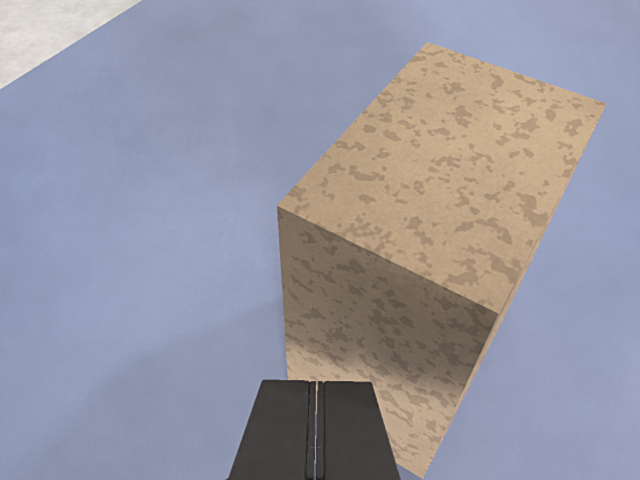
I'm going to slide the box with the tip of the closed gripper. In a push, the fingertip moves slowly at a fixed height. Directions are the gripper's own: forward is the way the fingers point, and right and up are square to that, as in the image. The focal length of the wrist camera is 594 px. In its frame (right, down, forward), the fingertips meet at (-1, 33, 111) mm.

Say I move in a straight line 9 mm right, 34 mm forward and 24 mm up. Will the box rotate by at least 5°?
Yes

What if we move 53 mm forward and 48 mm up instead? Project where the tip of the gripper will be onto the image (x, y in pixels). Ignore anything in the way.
(321, 129)

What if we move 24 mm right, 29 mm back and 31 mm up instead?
(510, 332)
